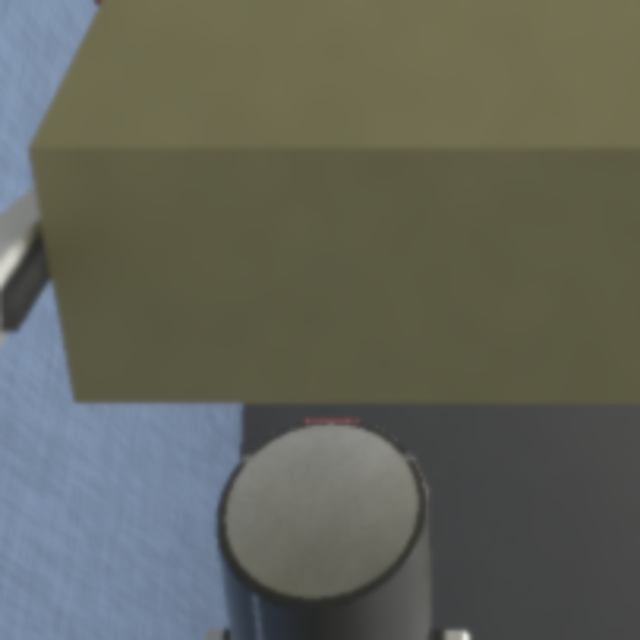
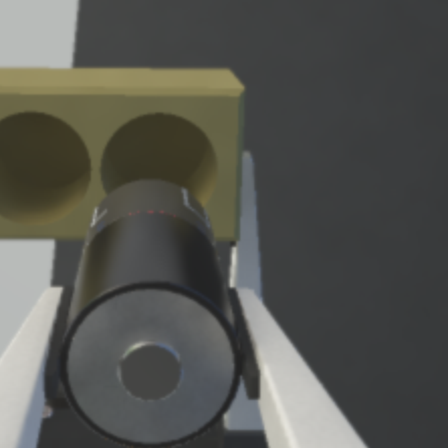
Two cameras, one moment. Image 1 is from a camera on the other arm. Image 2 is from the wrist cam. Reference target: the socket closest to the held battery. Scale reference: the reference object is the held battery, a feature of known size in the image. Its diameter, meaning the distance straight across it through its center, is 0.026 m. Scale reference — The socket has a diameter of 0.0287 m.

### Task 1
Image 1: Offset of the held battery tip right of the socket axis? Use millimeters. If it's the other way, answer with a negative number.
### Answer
1.5
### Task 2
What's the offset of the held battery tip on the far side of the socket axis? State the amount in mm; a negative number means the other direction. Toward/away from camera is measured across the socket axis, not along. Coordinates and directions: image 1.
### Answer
-6.8
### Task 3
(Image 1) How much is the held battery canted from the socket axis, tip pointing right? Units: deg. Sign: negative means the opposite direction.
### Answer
-1
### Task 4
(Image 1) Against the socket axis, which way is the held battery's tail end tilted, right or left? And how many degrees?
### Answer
1° right
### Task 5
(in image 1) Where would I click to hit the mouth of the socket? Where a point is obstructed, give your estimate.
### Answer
(295, 282)
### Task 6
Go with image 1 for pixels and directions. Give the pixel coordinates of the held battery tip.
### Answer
(322, 504)
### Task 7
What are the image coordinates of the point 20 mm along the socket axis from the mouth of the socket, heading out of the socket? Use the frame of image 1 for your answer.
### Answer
(303, 405)
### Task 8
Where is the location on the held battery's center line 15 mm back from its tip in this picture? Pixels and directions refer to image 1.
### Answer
(328, 584)
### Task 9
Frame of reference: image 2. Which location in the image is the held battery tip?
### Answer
(150, 239)
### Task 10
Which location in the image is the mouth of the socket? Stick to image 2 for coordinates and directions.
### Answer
(159, 170)
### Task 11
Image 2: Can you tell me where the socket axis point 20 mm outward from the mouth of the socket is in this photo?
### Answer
(161, 195)
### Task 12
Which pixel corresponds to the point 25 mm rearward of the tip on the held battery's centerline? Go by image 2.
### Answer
(150, 291)
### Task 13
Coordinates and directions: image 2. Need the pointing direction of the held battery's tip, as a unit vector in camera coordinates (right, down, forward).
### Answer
[0.01, -0.16, 0.99]
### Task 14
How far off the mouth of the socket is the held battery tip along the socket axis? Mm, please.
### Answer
29.6 mm
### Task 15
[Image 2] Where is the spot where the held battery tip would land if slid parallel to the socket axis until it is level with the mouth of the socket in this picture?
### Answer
(148, 195)
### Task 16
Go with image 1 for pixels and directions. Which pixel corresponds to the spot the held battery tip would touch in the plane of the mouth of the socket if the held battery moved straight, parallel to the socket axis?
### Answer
(311, 324)
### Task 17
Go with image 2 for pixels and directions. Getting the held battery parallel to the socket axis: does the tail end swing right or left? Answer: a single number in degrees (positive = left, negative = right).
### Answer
-1
